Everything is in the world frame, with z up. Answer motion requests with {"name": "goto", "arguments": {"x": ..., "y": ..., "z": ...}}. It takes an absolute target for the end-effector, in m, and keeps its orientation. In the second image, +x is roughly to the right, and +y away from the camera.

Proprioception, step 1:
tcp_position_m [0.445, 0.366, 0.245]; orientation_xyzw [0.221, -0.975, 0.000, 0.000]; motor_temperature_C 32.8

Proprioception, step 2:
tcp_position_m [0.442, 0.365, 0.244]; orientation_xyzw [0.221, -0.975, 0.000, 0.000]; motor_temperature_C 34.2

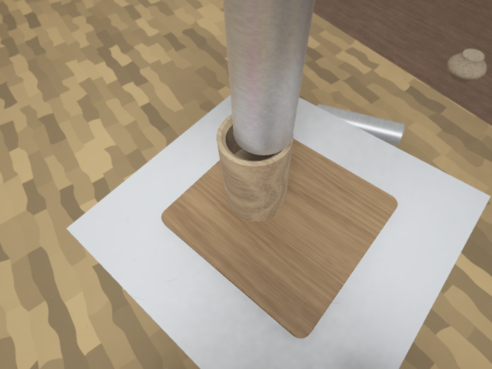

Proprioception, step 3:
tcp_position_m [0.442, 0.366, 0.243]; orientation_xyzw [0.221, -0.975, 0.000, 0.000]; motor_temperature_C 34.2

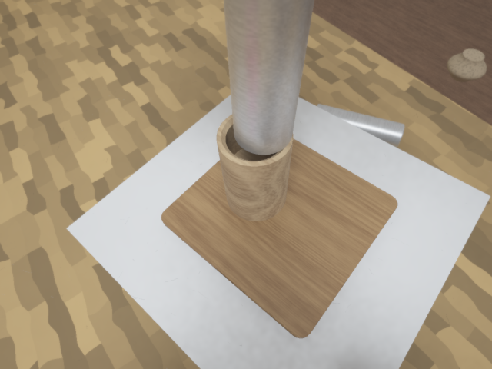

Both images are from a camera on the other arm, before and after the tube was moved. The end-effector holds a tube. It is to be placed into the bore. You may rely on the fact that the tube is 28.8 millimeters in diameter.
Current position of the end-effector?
[0.442, 0.366, 0.243]
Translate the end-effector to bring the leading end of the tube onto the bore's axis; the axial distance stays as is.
{"name": "goto", "arguments": {"x": 0.438, "y": 0.365, "z": 0.243}}
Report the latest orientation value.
[0.221, -0.975, 0.000, 0.000]
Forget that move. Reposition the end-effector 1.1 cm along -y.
{"name": "goto", "arguments": {"x": 0.442, "y": 0.355, "z": 0.243}}
